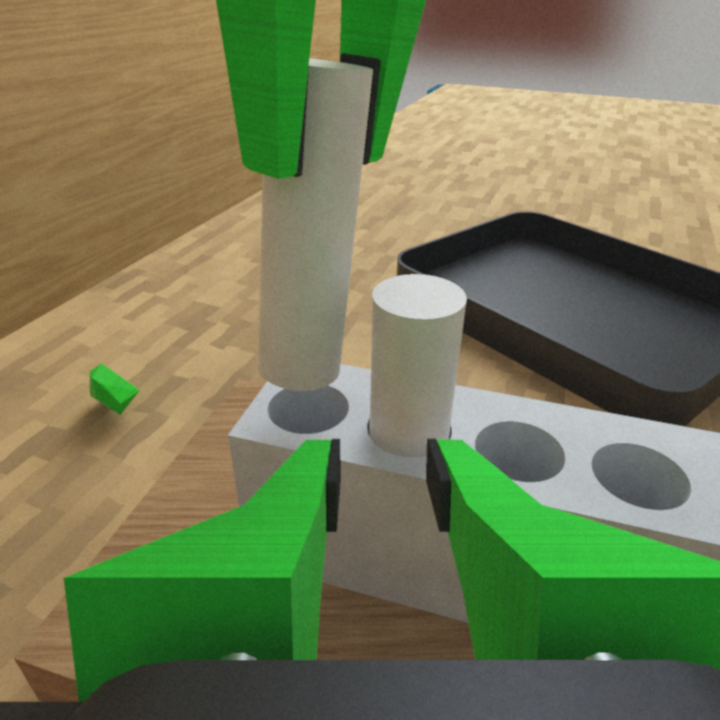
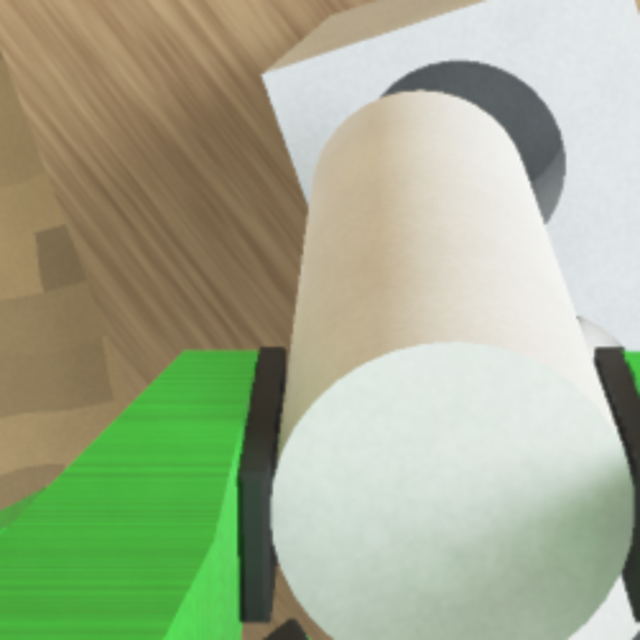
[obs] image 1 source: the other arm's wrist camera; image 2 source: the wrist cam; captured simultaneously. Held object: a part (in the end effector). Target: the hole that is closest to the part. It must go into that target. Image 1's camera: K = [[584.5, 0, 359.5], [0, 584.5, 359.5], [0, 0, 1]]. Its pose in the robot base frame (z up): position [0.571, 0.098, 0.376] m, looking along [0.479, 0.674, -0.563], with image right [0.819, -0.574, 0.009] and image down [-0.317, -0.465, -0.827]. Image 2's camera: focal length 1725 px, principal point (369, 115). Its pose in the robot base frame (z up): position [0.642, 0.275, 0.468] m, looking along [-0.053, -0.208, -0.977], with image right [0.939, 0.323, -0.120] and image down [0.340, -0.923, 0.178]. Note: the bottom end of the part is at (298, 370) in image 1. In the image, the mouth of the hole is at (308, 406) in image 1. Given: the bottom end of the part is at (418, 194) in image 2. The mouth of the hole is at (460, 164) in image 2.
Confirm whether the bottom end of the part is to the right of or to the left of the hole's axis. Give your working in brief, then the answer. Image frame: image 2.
Leading end at (418, 194), hole at (460, 164)
Gap along the axis ≈ 16.6 mm
Pushed straight in, it lands at (430, 164)
Its miss has a component of 29.2 px to the left
Scale that way ≈ 7.96 px/mm
Offset = 29.2 / 7.96 = 3.7 mm
Answer: Left
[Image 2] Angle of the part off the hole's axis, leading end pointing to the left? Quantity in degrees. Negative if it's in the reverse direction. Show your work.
Leading end at (418, 194)
50 mm back along its center line: (434, 342)
If it were straight, that would be at (366, 320)
The difference has a component of 67.7 px to the right
At about 11.33 px/mm, that's 67.7 / 11.33 = 6.0 mm
Its tail end leans asin(6.0 / 50) = 7° that way, so its leading end points to the left
Answer: 7
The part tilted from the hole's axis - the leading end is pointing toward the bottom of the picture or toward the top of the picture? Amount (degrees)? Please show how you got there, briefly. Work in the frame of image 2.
Leading end at (418, 194)
50 mm back along its center line: (434, 342)
If it were straight, that would be at (366, 320)
The difference has a component of 20.8 px toward the bottom of the picture
At about 10.94 px/mm, that's 20.8 / 10.94 = 1.9 mm
Its tail end leans asin(1.9 / 50) = 2° that way, so its leading end points toward the top of the picture
Answer: Up, 2°
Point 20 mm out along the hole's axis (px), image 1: (305, 355)
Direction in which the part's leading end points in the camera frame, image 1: [-0.11, 0.86, 0.50]
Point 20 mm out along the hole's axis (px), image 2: (448, 200)
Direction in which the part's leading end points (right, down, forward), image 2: [0.00, -0.22, 0.98]
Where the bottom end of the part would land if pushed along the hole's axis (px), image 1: (301, 412)
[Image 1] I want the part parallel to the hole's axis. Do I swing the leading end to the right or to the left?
Right
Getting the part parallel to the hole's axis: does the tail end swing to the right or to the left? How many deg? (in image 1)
Left, 6°
